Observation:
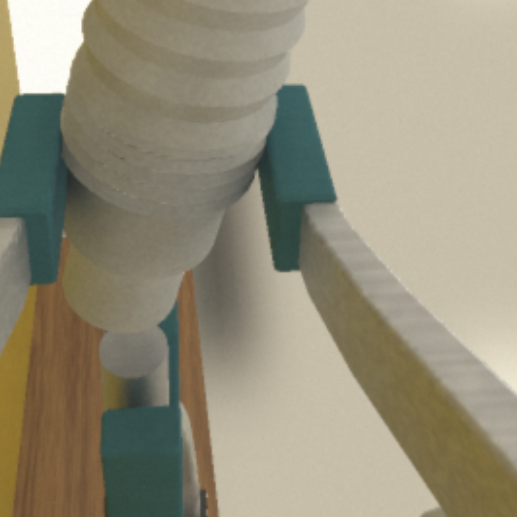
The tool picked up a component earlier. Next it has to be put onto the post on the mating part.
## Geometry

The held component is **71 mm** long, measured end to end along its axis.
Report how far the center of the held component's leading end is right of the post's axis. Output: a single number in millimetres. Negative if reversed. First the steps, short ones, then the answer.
Leading end at (119, 285), post at (133, 347)
Gap along the axis ≈ 11.8 mm
Pushed straight on, it lands at (123, 335)
Its miss has a component of 9.5 px left
Scale that way ≈ 6.31 px/mm
Offset = 9.5 / 6.31 = 1.5 mm
Final answer: -1.5

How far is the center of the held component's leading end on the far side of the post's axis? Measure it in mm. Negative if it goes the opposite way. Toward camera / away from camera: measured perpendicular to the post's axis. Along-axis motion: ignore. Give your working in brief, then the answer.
Leading end at (119, 285), post at (133, 347)
Gap along the axis ≈ 11.8 mm
Pushed straight on, it lands at (123, 335)
Its miss has a component of 13.5 px away from the camera
Scale that way ≈ 5.3 px/mm
Offset = 13.5 / 5.3 = 2.5 mm
Final answer: 2.5

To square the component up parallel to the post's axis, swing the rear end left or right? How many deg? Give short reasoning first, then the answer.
Leading end at (119, 285)
50 mm back along its center line: (193, 21)
If it were straight, that would be at (102, 16)
The difference has a component of 90.5 px right
At about 7.87 px/mm, that's 90.5 / 7.87 = 11.5 mm
Its rear end leans asin(11.5 / 50) = 13° that way, so its leading end points left
Final answer: 13° left

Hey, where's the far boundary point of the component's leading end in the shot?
(117, 242)

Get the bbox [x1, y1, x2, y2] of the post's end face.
[99, 319, 167, 378]

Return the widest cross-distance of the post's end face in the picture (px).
69

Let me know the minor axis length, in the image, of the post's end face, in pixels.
58

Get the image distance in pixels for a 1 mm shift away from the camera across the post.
5.4

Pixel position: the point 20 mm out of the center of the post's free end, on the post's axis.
(128, 260)

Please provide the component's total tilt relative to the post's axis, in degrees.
13
